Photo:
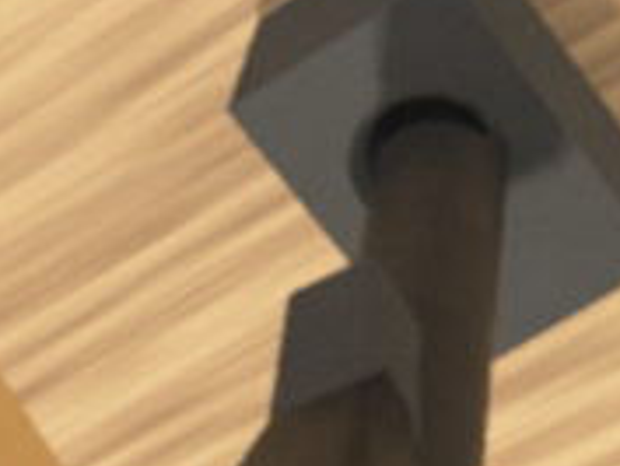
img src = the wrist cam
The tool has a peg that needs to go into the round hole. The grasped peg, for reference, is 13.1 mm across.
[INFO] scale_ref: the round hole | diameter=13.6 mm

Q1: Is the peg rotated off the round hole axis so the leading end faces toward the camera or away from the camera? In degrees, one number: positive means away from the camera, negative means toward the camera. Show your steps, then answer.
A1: Leading end at [440, 174]
10 mm back along its center line: [430, 246]
If it were straight, that would be at [437, 232]
The difference has a component of 15.4 px away from the camera
At about 9.56 px/mm, that's 15.4 / 9.56 = 1.6 mm
Its rear end leans asin(1.6 / 10) = 9° that way, so its leading end points toward the camera
Final answer: -9
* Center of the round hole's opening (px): [429, 163]
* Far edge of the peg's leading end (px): [437, 226]
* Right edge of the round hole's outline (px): [496, 168]
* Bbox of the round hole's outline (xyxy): [361, 102, 496, 223]
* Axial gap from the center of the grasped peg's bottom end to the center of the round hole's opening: 3.0 mm
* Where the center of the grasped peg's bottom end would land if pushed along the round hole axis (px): [441, 158]
